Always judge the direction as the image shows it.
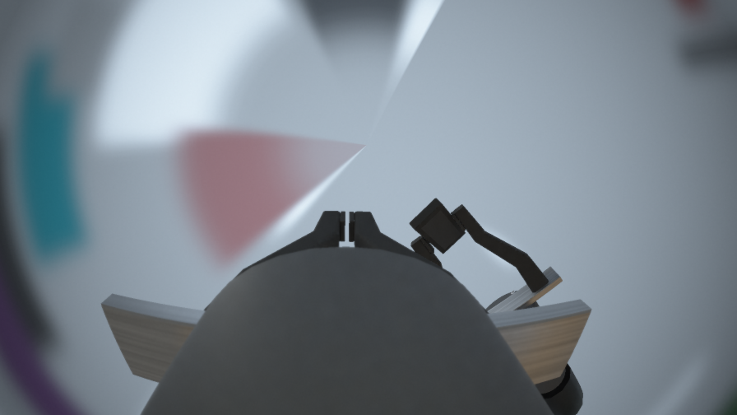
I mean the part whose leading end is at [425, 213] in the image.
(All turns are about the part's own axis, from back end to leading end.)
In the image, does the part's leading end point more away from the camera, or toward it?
toward

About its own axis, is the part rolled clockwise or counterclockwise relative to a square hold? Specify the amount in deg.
9° counterclockwise
